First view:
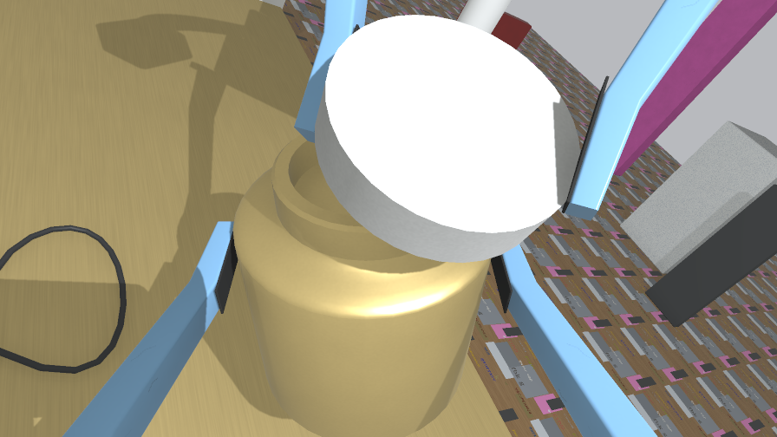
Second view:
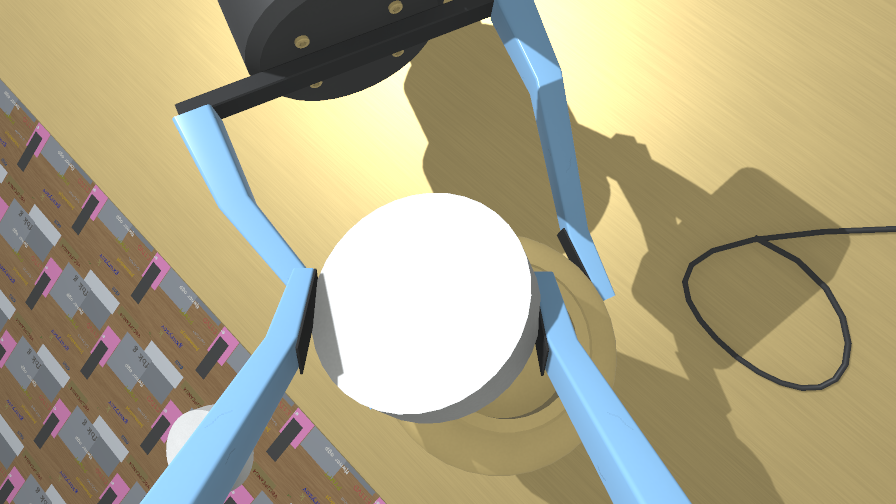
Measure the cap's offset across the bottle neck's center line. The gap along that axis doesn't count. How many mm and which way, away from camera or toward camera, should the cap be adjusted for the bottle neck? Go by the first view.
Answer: 14 mm away from the camera.
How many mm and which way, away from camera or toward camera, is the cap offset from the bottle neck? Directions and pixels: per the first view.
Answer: 14 mm toward the camera.
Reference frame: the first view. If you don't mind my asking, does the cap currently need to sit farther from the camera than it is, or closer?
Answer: farther
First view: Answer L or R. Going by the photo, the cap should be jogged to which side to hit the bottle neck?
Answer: L
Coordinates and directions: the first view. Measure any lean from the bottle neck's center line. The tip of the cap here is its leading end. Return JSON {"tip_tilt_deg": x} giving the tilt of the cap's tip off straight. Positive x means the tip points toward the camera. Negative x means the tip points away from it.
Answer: {"tip_tilt_deg": -18}
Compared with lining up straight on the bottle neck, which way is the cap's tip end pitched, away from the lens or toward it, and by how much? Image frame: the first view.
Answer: Away from the lens, 18°
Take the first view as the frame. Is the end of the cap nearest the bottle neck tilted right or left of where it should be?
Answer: left
